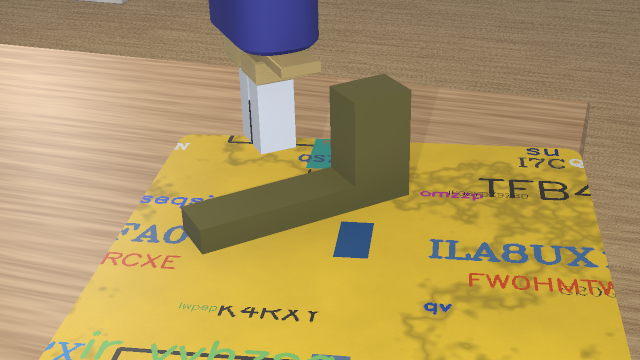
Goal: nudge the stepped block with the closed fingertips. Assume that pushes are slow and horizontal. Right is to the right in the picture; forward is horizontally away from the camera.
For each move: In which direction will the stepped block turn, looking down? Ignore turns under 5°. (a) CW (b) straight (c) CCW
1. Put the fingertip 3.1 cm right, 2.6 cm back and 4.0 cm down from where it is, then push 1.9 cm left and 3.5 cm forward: a
